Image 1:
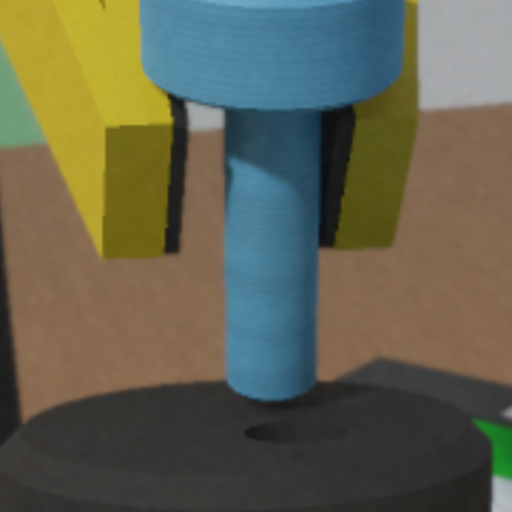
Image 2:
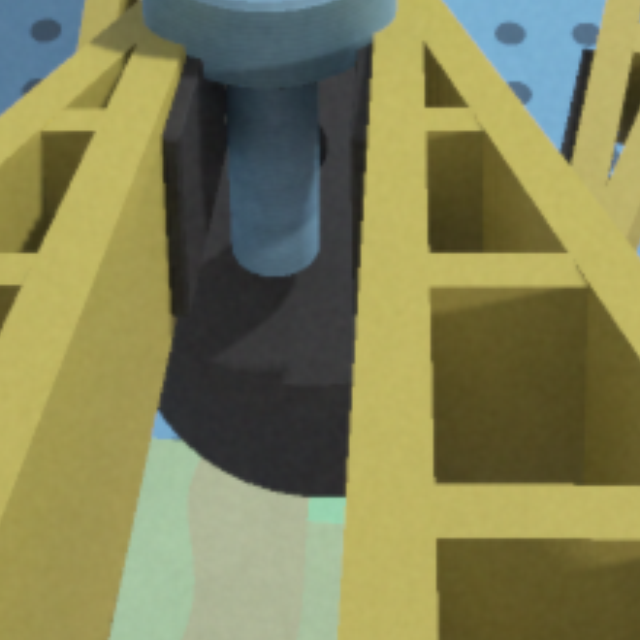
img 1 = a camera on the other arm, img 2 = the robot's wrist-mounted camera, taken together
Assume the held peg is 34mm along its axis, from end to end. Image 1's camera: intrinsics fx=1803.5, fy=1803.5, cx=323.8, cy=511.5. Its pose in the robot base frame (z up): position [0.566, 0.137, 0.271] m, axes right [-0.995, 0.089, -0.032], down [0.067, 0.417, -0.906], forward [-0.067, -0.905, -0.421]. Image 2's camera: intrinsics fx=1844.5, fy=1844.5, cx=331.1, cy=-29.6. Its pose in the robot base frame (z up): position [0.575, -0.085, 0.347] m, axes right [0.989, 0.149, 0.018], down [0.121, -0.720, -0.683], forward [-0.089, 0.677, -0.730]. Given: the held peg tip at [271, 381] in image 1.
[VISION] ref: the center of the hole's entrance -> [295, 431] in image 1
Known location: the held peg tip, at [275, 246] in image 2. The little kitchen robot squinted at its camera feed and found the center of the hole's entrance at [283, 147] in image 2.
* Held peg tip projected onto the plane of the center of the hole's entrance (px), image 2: [277, 256]
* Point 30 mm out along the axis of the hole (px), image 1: [288, 18]
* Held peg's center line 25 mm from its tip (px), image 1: [272, 79]
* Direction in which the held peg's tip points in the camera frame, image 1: [-0.02, 0.84, 0.54]
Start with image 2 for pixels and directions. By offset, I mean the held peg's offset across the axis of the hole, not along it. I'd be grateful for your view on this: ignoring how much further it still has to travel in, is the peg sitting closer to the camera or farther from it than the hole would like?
closer
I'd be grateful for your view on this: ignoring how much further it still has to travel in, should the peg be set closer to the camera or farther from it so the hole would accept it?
farther
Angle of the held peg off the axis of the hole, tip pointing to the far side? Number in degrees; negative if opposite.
-17
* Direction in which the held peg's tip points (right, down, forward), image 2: [0.00, 0.78, 0.62]
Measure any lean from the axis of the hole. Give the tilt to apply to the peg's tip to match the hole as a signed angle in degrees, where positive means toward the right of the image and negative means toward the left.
+5°
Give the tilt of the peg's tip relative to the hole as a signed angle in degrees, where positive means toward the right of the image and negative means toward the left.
-5°
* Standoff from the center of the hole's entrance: 2 mm
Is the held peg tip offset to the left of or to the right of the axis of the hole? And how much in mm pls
Left, 2 mm
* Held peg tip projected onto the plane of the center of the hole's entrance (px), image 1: [272, 404]
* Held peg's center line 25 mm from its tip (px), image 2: [270, 16]
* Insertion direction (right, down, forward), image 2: [0.04, 0.56, 0.83]
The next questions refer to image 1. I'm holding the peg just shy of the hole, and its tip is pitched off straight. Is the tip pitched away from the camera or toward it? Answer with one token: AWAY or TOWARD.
AWAY
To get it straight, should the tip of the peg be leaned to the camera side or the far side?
Lean it 18° to the camera side.
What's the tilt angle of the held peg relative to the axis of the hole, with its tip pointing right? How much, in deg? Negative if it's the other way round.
-1
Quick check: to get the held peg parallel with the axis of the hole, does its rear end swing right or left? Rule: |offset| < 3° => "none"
none
